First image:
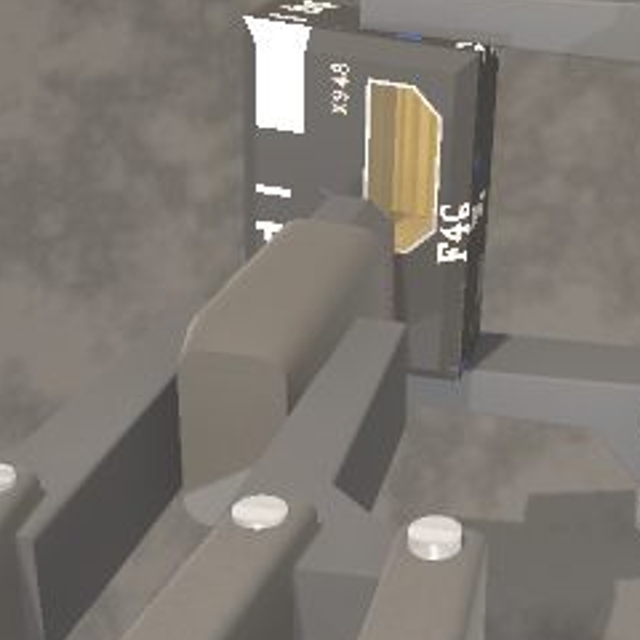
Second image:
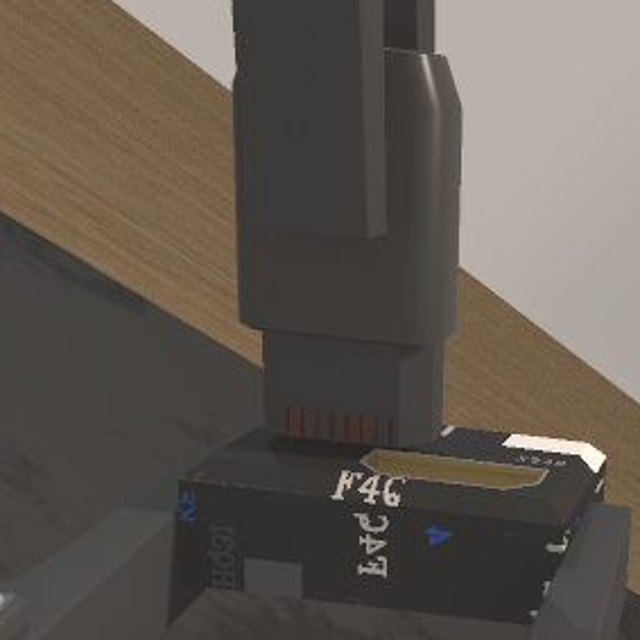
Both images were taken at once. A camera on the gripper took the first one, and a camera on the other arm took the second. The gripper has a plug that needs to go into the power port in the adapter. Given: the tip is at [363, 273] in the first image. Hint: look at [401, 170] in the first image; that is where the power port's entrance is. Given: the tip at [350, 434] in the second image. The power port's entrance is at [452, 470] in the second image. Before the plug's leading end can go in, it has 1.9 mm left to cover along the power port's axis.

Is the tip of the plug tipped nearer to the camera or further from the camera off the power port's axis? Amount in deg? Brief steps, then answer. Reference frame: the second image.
If it were straight, the plug would be seen about 73° from end-on
It's seen about 73° from end-on
Its tail end leans 73 - 73 = 0°
So: 0 degrees
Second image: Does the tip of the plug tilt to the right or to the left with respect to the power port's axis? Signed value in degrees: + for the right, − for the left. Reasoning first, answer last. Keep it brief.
Tip at [350, 434]
20 mm back along its center line: [350, 281]
If it were straight, that would be at [351, 281]
The difference has a component of 0.6 px to the left
At about 8.56 px/mm, that's 0.6 / 8.56 = 0.1 mm
Its tail end leans asin(0.1 / 20) = 0° that way
So: 0
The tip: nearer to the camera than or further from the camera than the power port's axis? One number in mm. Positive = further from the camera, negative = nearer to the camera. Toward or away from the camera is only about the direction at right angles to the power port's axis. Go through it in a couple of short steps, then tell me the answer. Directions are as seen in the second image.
The second image: tip at [350, 434], power port at [452, 470]
The first image: tip at [363, 273], power port at [401, 170]
Let g be the gap along the axis, d the offset away from the second image's camera, and s the offset to the right in the second image
s ≈ -12.5 mm
In the second image it looks 4.3 mm out along the axis: 0.95 g + 0.32 d + 0.01 s = 4.3
In the first image it looks 4.8 mm across the axis (right is positive): -0.61 d - 0.79 s = 4.8
Solving: g = 1.9 mm, d = 8.3 mm
So: 8.3
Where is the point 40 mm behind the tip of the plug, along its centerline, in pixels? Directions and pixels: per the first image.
[261, 408]
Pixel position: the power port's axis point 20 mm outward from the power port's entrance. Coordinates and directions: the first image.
[358, 221]
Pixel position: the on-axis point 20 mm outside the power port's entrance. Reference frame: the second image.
[457, 316]
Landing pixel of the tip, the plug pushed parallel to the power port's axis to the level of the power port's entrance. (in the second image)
[350, 447]
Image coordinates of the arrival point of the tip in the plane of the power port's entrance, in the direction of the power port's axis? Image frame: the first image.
[367, 268]
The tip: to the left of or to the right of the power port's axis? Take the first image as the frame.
left
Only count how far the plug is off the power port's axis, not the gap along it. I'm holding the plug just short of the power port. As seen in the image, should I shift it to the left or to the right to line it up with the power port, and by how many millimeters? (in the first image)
To the right, 6.1 mm
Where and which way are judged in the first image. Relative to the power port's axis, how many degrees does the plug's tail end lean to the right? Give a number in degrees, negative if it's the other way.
0
